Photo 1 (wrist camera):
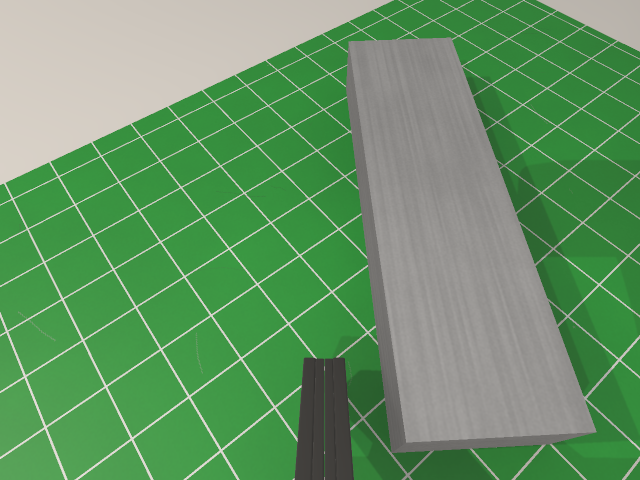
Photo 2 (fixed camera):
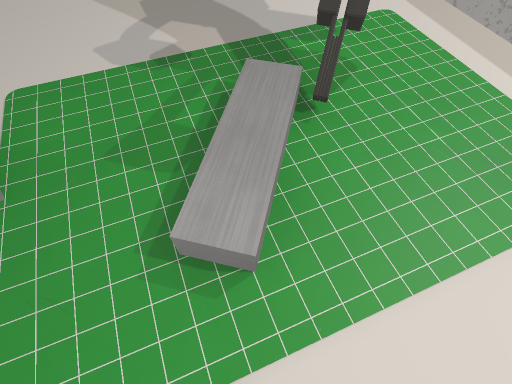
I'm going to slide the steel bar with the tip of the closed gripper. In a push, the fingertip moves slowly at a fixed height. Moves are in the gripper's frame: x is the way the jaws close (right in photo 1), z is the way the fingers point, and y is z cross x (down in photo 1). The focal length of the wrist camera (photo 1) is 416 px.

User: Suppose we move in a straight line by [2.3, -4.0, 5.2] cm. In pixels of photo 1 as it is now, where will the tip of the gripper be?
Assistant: [390, 187]

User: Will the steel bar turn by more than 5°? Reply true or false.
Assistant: false
